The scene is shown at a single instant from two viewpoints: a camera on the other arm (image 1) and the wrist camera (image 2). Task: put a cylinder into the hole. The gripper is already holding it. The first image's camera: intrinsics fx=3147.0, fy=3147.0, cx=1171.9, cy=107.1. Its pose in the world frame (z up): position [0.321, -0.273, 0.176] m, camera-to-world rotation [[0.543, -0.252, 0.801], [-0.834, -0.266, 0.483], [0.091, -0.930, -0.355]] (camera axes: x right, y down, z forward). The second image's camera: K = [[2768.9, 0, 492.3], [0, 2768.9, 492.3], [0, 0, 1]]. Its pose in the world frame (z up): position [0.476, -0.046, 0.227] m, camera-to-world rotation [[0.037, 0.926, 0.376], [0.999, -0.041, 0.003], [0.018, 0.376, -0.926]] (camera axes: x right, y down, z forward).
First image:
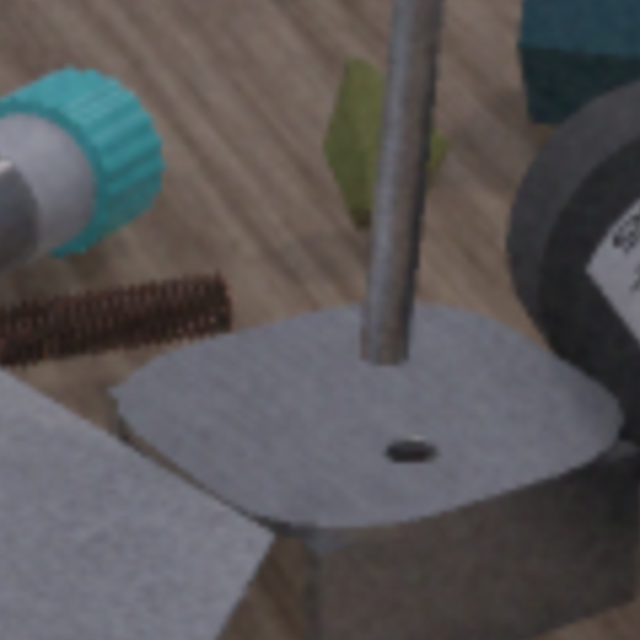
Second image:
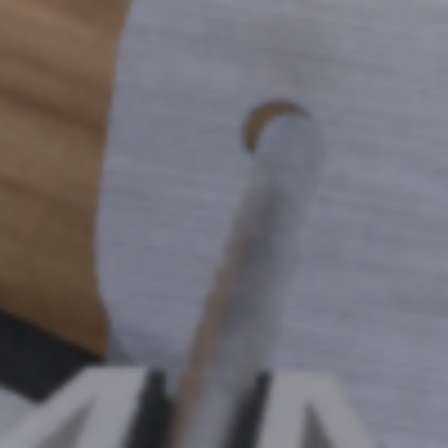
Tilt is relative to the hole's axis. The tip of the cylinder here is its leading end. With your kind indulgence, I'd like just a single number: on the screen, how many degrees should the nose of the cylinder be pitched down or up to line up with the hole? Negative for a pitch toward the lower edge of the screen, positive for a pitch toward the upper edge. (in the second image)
-4°

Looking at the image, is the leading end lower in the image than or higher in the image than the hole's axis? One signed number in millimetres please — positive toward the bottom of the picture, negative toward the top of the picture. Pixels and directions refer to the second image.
-2.3

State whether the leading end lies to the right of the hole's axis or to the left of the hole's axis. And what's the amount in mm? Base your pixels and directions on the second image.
Right, 1.6 mm

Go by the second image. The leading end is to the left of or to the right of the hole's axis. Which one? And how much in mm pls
Right, 1.6 mm

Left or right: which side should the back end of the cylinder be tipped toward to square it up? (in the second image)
Right

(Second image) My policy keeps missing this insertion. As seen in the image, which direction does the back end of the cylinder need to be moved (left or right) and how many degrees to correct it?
Right, 3 degrees

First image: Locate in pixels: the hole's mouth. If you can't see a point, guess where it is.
(412, 449)

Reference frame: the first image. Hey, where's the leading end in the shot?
(384, 355)

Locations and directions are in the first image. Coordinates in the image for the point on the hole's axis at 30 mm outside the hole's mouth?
(413, 182)

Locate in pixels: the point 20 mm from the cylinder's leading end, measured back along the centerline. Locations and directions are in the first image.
(401, 174)

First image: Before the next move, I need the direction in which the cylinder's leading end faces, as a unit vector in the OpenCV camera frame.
[-0.17, 0.93, 0.33]

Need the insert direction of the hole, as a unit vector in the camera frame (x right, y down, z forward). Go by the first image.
[-0.09, 0.93, 0.36]

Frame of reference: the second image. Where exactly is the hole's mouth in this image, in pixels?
(279, 139)

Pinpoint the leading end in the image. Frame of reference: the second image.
(292, 147)

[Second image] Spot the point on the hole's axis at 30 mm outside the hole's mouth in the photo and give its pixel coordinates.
(255, 256)

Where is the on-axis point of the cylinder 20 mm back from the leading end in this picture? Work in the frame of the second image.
(263, 246)

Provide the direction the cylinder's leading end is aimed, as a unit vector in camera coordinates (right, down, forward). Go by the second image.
[0.03, -0.44, 0.90]

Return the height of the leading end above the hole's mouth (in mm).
11.0 mm

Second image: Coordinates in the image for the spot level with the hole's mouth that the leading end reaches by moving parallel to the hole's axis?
(299, 109)

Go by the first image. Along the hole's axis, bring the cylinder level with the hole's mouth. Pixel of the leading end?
(383, 452)

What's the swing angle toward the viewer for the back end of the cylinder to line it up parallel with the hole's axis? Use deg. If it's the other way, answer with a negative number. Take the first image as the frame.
1

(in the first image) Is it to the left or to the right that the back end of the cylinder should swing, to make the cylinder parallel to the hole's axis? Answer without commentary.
Left

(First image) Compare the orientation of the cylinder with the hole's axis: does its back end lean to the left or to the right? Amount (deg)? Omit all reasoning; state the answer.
Right, 5°
